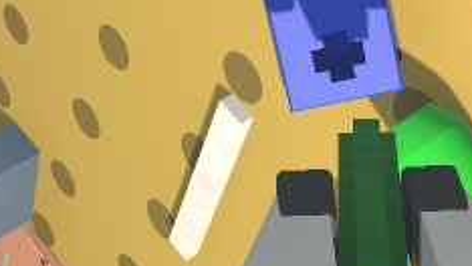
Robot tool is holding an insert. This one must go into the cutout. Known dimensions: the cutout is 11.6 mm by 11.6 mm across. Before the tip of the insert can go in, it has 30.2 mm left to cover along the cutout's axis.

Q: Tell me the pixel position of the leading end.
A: (366, 143)
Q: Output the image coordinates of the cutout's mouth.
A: (338, 57)
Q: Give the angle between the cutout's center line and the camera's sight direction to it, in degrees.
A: 22°
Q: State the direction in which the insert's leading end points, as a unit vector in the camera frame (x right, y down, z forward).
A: [0.04, -0.37, 0.93]
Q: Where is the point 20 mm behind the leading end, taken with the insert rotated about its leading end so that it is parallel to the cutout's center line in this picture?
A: (376, 193)
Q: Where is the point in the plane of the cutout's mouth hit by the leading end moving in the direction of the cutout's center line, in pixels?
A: (354, 83)
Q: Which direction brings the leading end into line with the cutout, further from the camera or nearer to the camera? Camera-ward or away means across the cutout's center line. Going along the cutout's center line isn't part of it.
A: nearer
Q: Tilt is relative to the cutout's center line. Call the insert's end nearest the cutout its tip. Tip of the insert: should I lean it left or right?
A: Left.
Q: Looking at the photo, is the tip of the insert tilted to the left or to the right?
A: To the right.
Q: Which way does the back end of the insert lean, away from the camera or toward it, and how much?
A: Away from the camera, 4 degrees.
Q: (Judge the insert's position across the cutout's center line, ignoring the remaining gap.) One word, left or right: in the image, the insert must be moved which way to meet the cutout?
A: left
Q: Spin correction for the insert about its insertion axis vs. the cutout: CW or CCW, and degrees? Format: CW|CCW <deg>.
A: CCW 10
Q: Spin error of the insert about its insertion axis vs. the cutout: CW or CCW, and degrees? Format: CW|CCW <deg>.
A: CW 10
